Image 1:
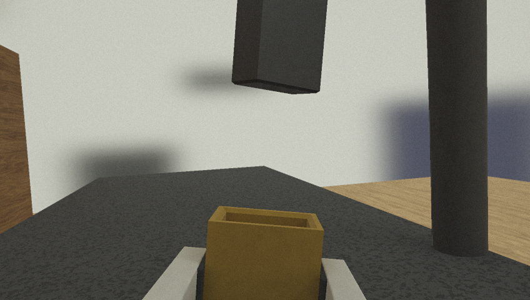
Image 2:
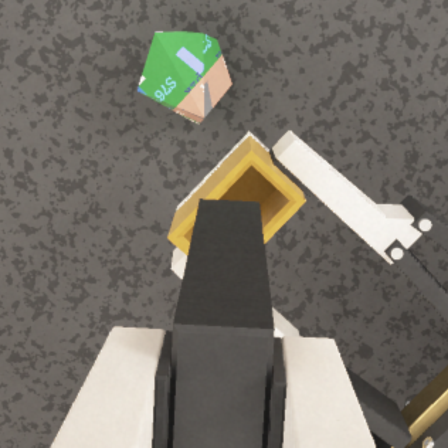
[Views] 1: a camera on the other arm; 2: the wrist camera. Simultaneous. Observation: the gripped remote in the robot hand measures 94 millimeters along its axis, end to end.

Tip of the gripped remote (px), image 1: [276, 89]
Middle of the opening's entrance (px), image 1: [266, 217]
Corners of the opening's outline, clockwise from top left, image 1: [226, 208], [307, 215], [312, 226], [220, 219]
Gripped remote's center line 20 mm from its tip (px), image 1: [280, 39]
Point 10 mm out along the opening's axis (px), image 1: [268, 192]
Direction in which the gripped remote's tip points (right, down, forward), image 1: [-0.08, 1.00, 0.06]
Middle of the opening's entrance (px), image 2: [236, 219]
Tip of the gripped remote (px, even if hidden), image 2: [226, 257]
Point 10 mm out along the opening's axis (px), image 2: [236, 227]
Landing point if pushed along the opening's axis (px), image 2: [228, 212]
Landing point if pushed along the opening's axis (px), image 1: [266, 214]
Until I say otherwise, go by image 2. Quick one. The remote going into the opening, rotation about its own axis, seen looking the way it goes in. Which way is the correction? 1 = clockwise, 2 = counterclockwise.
1
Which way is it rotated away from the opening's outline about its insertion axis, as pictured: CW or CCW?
CCW
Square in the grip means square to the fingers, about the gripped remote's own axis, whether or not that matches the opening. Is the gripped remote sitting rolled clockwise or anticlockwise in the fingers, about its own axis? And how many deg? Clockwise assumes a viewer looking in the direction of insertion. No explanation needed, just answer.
0 deg
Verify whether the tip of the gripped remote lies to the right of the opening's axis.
No
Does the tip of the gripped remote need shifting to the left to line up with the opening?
No
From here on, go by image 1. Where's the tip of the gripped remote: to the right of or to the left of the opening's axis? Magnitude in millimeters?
0.1 mm right
